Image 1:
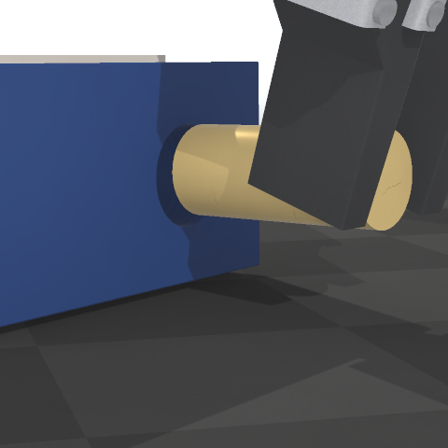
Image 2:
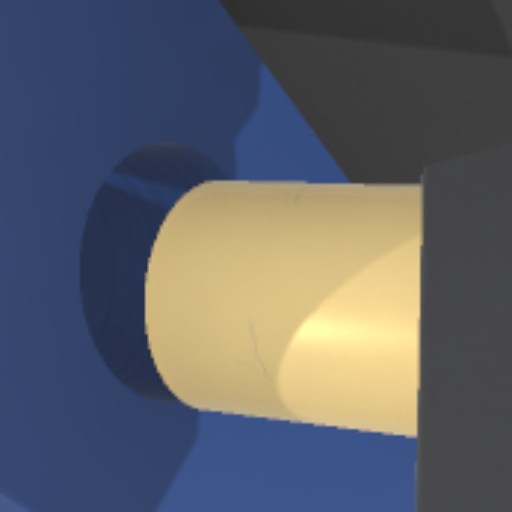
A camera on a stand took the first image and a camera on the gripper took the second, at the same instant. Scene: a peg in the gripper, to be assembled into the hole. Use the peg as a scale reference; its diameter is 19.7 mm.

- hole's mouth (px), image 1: x=187, y=175
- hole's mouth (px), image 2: x=175, y=273
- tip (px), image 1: x=202, y=169
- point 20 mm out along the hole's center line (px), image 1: x=264, y=179
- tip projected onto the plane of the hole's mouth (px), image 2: x=175, y=295
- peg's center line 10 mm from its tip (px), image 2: x=317, y=303
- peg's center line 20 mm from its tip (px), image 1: x=276, y=173
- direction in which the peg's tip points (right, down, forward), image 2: [-0.88, -0.09, 0.46]
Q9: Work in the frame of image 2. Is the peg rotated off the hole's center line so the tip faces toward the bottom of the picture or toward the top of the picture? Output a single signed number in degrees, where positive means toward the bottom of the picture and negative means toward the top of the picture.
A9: -2
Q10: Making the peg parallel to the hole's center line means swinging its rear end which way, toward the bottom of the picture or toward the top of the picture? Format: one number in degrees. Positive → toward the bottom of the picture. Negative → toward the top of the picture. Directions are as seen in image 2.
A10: -2
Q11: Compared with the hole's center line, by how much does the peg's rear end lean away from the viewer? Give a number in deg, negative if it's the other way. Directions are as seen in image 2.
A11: 4
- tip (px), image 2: x=218, y=296
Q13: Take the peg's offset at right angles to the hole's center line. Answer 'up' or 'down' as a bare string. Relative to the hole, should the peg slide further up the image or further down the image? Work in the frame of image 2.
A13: up
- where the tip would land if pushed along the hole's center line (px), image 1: x=184, y=168
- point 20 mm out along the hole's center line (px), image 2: x=365, y=275
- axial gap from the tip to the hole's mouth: 4.9 mm
